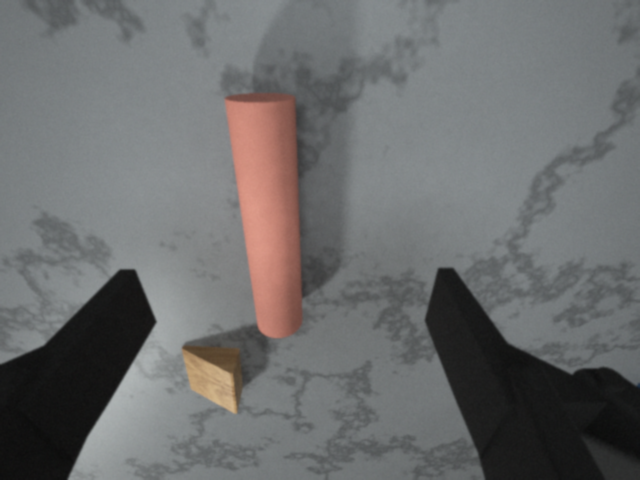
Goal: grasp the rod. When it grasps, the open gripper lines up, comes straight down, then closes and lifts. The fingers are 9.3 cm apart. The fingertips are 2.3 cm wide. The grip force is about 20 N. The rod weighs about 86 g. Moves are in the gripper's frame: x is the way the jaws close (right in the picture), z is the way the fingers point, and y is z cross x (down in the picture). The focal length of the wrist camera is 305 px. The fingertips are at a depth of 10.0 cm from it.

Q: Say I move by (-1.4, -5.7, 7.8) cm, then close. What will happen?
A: It's held firmly, and lifts cleanly.

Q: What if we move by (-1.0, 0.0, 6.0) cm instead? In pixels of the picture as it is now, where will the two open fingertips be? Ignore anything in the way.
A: (184, 213) and (373, 212)

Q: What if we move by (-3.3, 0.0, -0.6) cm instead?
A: (29, 311) and (329, 310)

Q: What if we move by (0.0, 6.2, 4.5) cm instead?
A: (219, 323) and (384, 322)

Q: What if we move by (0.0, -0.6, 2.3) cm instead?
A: (170, 243) and (415, 242)
